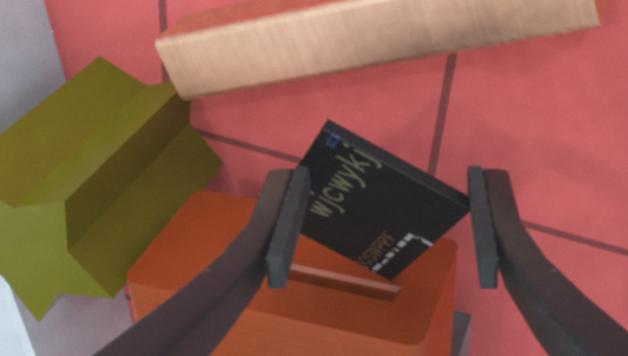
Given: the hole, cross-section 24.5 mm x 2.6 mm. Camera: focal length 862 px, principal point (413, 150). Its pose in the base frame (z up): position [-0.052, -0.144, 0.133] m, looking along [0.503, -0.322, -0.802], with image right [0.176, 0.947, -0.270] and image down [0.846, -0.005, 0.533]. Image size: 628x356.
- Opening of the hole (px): (326, 279)
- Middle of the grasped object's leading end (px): (331, 244)
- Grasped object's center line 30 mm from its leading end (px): (395, 170)
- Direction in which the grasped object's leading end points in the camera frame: [-0.38, 0.44, 0.81]
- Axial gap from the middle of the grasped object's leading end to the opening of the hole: 6 mm
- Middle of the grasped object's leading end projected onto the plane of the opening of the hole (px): (332, 270)
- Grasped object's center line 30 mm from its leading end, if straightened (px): (326, 92)
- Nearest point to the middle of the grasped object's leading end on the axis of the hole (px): (325, 252)

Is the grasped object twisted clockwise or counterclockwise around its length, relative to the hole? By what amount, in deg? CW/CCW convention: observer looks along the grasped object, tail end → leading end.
Counterclockwise, 1 degree

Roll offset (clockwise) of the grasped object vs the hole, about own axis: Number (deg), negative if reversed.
-1

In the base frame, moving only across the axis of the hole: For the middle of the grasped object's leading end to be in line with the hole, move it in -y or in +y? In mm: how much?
0 mm

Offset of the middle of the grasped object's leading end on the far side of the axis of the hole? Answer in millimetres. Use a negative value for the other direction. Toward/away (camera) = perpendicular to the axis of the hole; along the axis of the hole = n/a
2

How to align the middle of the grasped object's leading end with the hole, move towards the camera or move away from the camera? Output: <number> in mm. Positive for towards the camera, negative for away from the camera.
2

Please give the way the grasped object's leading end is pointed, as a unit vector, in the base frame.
[0.71, -0.62, -0.32]

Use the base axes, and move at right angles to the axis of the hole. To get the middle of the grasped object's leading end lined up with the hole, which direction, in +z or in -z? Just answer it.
+z

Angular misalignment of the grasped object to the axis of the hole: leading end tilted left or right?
Left

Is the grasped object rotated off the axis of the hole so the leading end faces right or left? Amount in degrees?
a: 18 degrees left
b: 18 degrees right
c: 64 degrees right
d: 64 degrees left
a

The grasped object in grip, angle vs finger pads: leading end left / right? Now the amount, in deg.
Left, 22 degrees

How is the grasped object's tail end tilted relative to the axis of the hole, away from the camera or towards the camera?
Towards

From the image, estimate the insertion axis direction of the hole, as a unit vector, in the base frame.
[0.98, -0.21, 0.00]

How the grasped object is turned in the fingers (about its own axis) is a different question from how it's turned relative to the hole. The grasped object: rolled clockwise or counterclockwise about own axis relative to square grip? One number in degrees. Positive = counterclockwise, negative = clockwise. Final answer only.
-21
